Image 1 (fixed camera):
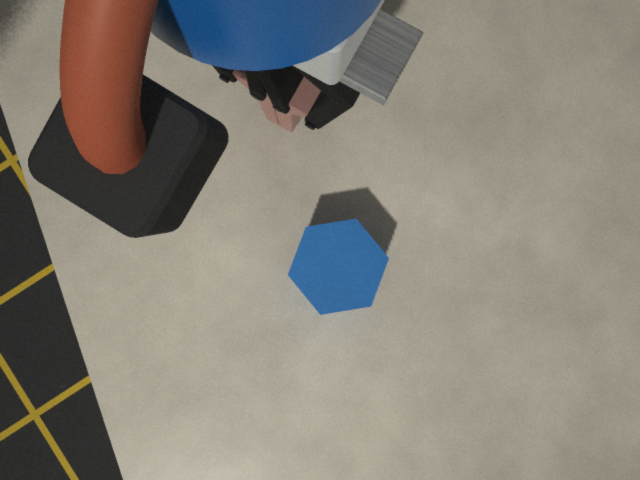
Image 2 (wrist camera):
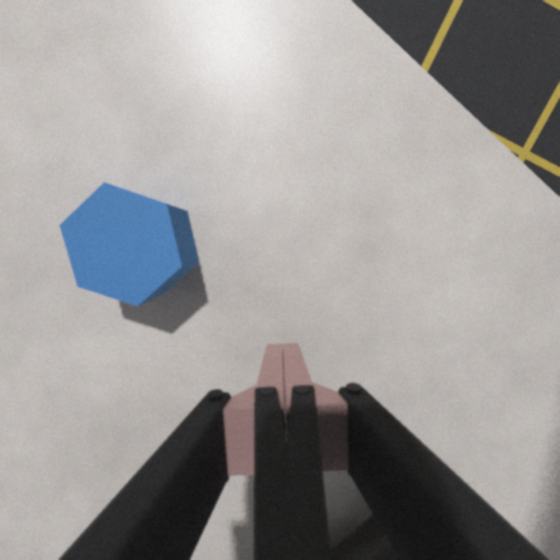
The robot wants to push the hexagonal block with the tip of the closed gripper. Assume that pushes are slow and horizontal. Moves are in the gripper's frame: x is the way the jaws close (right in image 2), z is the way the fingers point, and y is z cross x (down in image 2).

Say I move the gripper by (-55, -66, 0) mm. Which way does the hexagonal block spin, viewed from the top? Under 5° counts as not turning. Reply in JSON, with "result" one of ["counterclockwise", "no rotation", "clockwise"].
{"result": "counterclockwise"}
